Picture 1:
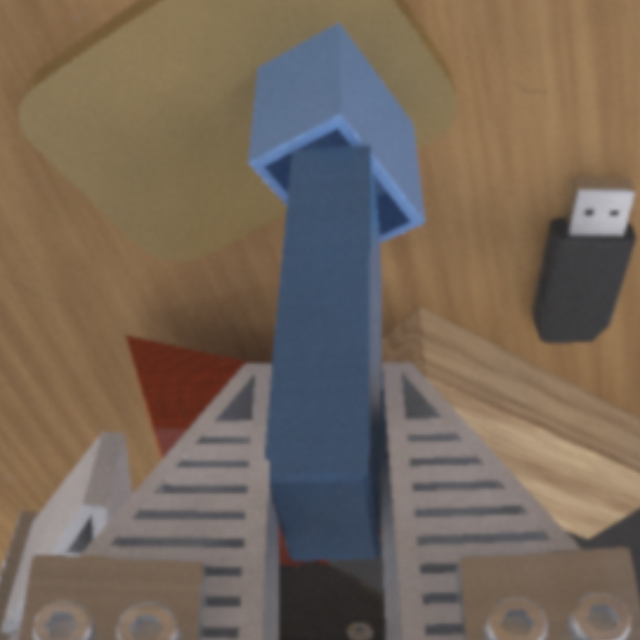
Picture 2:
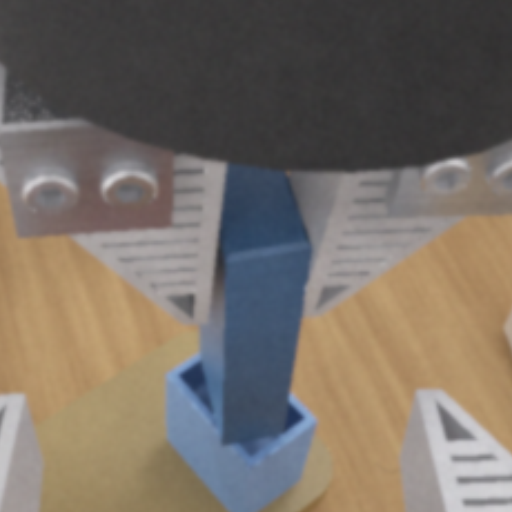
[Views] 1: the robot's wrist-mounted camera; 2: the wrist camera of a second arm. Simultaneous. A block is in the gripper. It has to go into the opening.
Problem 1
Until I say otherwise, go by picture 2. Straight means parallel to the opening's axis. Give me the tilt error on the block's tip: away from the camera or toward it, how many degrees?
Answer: Away from the camera, 2°

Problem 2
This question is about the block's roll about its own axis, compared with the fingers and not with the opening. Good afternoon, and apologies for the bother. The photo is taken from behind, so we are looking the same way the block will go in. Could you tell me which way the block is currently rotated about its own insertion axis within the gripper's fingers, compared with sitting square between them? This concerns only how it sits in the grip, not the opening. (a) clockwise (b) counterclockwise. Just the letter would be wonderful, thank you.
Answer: b

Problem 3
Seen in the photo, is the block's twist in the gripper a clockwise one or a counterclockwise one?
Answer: It's a counterclockwise twist.

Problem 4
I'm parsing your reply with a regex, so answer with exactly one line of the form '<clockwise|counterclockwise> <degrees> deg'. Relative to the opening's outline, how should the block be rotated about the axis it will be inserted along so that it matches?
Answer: counterclockwise 26 deg

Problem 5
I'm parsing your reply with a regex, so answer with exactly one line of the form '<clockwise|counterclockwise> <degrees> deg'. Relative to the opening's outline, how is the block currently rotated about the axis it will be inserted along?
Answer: clockwise 26 deg

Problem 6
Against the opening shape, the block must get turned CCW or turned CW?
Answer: CCW

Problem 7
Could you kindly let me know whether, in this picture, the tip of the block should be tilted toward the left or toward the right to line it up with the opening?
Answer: The tip should be tilted toward the left.
